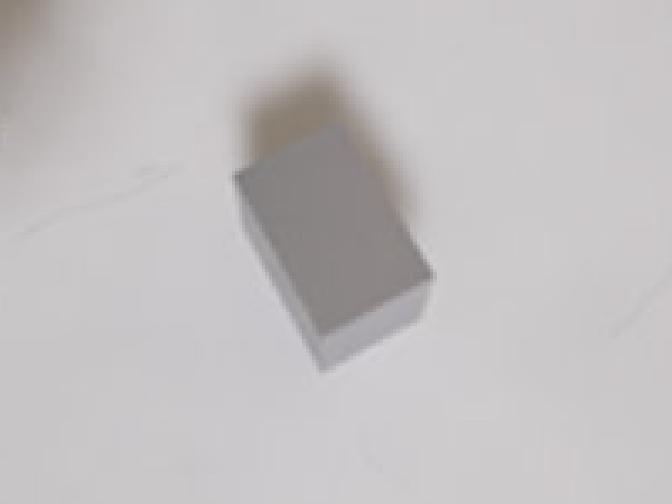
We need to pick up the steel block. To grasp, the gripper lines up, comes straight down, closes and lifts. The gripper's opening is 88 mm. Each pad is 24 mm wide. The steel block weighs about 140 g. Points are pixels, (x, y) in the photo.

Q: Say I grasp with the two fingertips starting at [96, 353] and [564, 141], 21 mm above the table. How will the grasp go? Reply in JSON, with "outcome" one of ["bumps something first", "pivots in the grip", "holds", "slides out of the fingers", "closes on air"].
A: {"outcome": "holds"}
